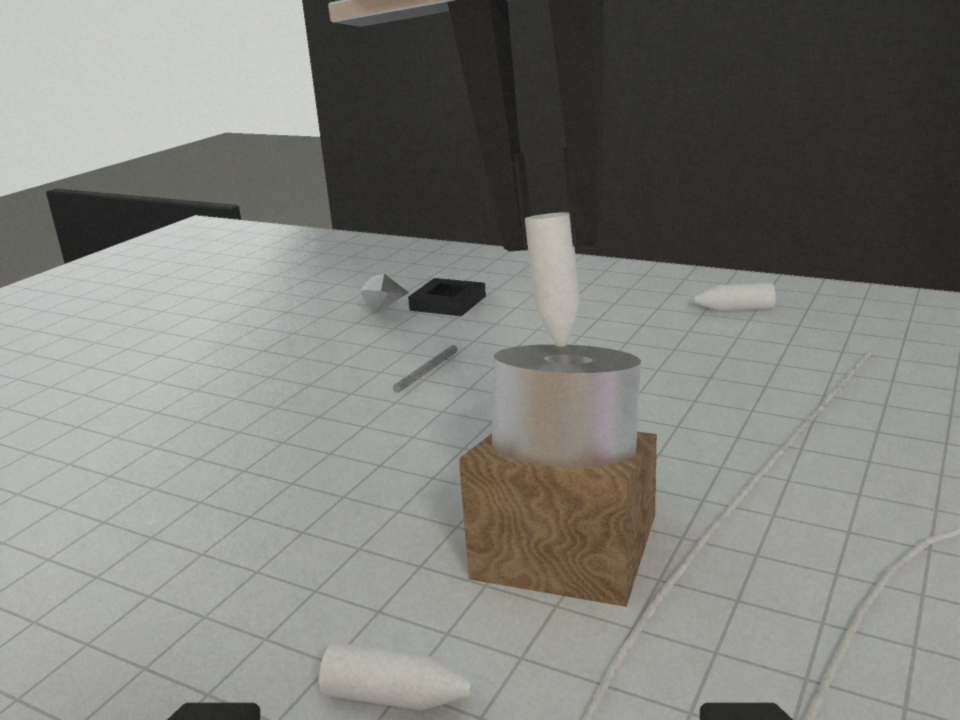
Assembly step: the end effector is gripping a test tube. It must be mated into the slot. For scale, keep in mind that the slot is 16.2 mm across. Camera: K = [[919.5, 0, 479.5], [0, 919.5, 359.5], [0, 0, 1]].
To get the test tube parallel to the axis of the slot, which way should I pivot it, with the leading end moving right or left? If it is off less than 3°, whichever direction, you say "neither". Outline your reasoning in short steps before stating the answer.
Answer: Leading end at (561, 345)
30 mm back along its center line: (552, 257)
If it were straight, that would be at (564, 256)
The difference has a component of 12.6 px left
At about 3.03 px/mm, that's 12.6 / 3.03 = 4.2 mm
Its rear end leans asin(4.2 / 30) = 8° that way, so its leading end points right
Answer: Left

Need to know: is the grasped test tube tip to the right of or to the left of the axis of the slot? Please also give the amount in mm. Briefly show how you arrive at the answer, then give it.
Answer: Leading end at (561, 345), slot at (568, 359)
Gap along the axis ≈ 4.3 mm
Pushed straight in, it lands at (561, 357)
Its miss has a component of 7.2 px left
Scale that way ≈ 2.98 px/mm
Offset = 7.2 / 2.98 = 2.4 mm
Answer: Left, 2.4 mm

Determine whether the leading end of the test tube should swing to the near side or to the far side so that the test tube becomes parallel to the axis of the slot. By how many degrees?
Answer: Near side, 3°

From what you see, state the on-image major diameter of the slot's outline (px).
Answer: 48 px

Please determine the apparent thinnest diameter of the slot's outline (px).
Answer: 9 px

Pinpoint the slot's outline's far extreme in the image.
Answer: (568, 354)

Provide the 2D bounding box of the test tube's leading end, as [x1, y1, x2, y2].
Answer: [556, 343, 567, 346]

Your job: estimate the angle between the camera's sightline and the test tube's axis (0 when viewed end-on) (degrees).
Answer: 77°

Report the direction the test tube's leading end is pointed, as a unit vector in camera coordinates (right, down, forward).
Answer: [0.12, 0.96, 0.24]

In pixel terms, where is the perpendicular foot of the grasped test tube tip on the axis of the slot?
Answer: (568, 346)
